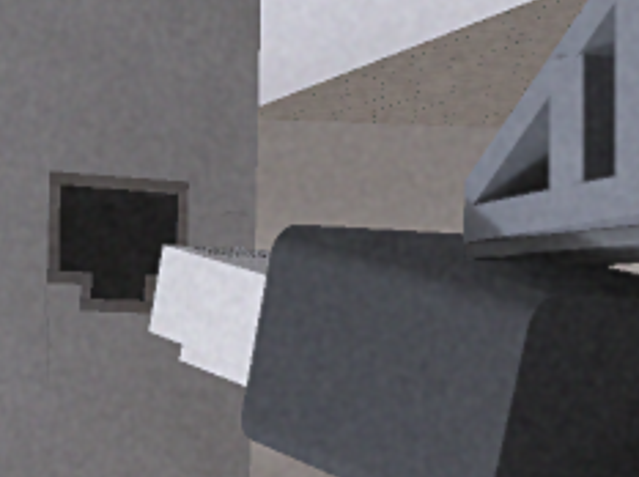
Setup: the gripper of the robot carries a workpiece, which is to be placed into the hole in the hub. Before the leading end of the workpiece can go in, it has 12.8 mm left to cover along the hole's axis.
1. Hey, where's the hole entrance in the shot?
(119, 231)

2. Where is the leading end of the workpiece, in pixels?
(215, 290)

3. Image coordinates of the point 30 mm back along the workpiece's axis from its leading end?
(530, 390)

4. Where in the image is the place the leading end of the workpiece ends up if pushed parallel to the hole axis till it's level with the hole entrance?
(114, 295)

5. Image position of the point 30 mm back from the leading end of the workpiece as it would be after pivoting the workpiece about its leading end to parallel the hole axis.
(547, 273)

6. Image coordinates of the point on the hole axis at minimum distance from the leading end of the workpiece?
(220, 220)

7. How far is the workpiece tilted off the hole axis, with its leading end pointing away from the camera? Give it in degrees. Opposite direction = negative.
2

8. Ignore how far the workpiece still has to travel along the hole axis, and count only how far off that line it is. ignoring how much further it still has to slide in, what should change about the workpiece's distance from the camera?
make it farther

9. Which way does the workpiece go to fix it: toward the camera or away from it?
Away from the camera, 0.9 mm.

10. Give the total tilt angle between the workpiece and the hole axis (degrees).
14°
